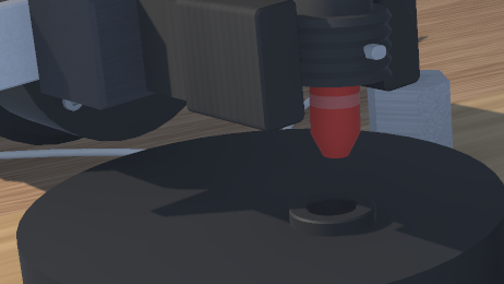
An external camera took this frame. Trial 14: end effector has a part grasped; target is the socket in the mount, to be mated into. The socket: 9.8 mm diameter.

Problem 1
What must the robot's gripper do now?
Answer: Swing the part's tail end 3° left and 3° towards the camera, pivoting on its lower end. Move the part 1.5 mm left and 11.4 mm away from the camera. Then guide it straight in.
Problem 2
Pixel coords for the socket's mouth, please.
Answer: [331, 206]
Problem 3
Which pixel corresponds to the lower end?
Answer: [335, 154]
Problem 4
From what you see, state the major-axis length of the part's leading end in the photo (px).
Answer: 26
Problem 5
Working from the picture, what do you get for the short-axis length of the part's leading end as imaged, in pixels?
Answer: 7
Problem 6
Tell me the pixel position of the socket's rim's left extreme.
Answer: [307, 207]
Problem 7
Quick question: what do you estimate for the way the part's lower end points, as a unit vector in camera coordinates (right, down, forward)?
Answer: [0.07, 0.96, 0.26]
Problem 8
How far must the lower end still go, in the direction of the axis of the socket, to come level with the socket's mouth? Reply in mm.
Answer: 14.7 mm
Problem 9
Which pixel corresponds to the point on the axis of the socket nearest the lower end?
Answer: [326, 137]
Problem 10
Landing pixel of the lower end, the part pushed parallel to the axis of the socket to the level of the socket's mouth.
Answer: [341, 226]
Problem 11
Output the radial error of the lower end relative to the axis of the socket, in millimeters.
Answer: 11.5
